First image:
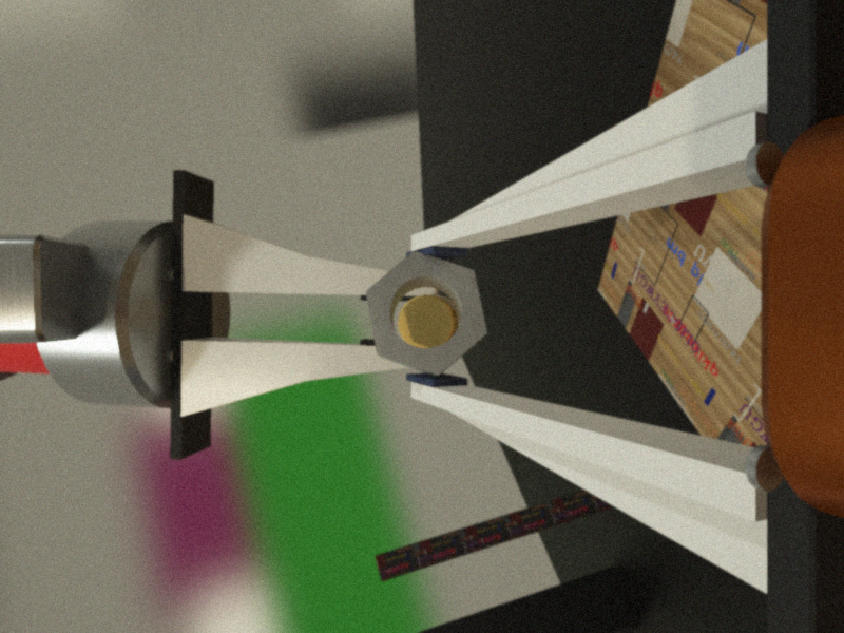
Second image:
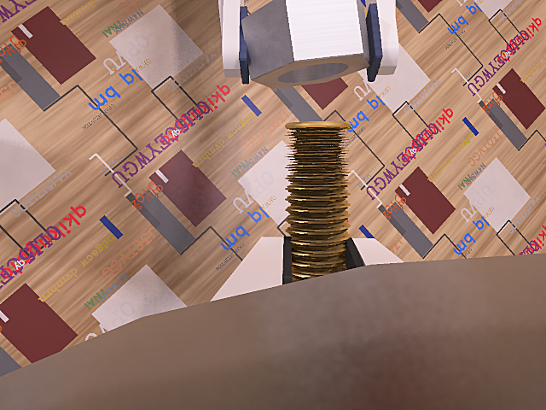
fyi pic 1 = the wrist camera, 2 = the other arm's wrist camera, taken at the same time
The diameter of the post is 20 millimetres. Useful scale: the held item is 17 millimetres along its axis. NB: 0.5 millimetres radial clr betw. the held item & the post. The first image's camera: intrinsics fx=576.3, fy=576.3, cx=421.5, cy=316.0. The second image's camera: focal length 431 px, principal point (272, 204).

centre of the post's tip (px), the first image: (425, 323)
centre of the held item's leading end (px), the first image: (426, 319)
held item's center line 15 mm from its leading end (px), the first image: (425, 312)
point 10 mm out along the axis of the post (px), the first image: (423, 323)
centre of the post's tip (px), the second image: (317, 122)
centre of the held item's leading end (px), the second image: (312, 73)
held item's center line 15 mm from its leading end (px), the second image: (305, 21)
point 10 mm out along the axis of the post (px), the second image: (317, 87)
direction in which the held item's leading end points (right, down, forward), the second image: [0.15, 0.99, 0.08]
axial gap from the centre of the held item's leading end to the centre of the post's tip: 14.2 mm
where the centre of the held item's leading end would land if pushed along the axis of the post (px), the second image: (312, 123)
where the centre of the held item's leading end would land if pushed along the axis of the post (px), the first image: (429, 319)

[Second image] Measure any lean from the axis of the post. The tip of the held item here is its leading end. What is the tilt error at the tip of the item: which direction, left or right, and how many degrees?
Right, 8°

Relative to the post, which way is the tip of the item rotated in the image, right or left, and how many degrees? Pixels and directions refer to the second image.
Right, 8 degrees

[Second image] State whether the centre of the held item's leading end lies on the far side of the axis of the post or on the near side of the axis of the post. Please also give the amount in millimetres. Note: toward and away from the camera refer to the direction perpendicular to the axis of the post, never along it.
far side, 1.1 mm

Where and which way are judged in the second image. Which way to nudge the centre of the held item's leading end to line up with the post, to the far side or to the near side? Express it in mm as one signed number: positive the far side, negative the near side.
-1.1

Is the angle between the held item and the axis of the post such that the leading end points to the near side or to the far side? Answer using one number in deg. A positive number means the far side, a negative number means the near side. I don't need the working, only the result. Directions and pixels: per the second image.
-3

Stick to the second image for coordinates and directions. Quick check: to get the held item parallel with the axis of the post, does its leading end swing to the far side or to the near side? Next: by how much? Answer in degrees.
far side, 3°
